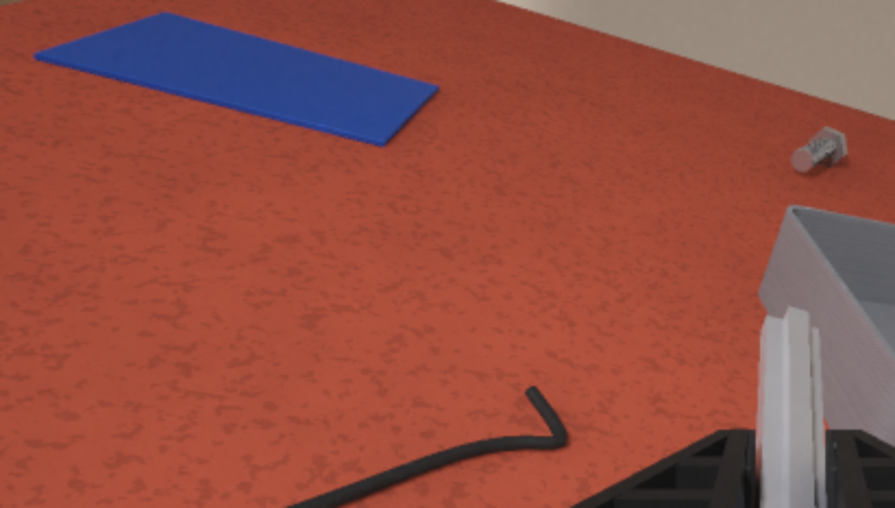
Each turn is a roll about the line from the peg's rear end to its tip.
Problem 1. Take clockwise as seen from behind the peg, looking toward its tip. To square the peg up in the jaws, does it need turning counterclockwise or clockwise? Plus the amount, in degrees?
18.3° counterclockwise
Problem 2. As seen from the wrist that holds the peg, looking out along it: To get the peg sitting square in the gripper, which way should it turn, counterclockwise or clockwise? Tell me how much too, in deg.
18.3° counterclockwise
